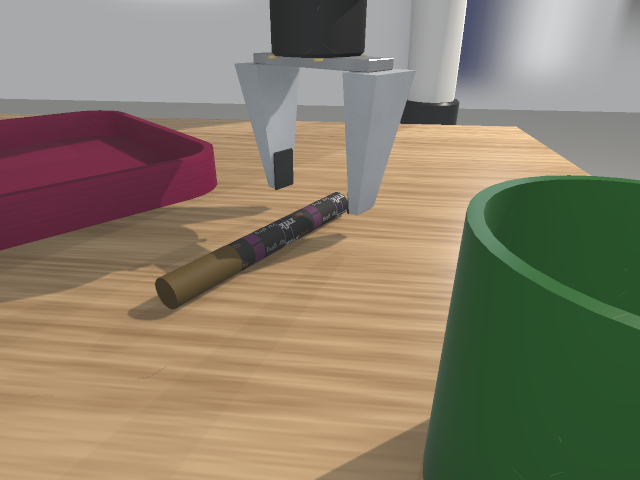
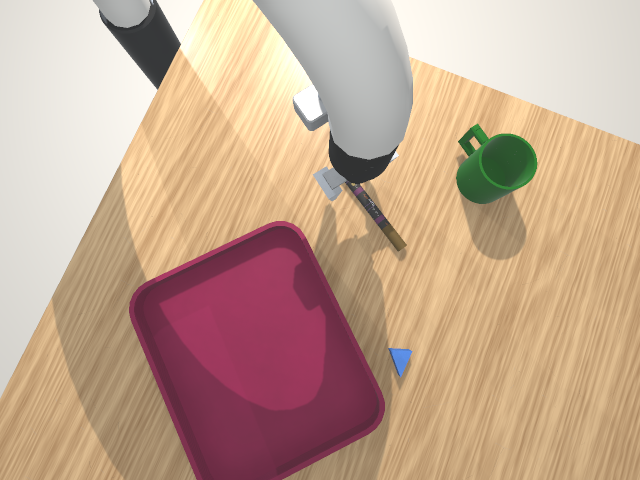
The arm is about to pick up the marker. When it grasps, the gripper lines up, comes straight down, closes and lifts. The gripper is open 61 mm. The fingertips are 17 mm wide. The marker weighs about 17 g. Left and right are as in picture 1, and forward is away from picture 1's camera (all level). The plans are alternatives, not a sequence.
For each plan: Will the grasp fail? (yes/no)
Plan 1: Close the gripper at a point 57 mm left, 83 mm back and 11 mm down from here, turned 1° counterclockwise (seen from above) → no
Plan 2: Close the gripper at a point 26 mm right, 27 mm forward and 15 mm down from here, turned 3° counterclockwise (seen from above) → yes
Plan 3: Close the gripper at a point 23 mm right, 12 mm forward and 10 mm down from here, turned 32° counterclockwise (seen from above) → yes
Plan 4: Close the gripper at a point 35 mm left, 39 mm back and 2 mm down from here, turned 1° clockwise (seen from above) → yes
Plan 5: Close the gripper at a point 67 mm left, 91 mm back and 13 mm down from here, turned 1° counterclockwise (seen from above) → no
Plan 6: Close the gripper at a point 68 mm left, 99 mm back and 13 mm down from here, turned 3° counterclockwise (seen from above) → no
